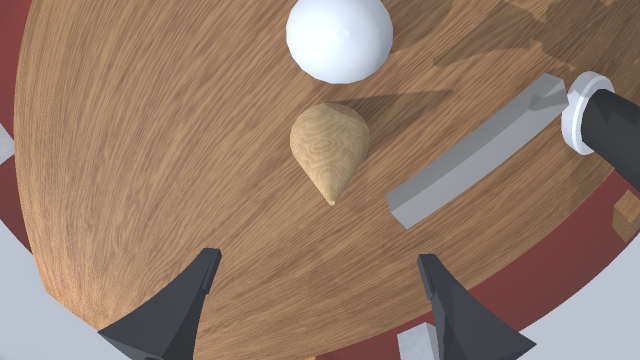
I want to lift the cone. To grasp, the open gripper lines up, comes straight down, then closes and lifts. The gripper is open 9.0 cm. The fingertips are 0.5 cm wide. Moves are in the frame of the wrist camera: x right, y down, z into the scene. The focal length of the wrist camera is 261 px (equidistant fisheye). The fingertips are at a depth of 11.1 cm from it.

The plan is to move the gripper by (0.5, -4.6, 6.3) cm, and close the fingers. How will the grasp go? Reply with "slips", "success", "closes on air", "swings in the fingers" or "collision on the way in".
success

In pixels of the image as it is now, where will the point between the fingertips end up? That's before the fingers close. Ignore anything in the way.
(326, 161)

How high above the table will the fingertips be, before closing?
3.5 cm

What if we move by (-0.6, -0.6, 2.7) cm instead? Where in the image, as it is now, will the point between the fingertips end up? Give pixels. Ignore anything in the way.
(308, 232)

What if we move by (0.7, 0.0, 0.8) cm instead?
(335, 253)

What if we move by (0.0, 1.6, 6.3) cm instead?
(319, 253)

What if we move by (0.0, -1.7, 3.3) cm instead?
(319, 210)
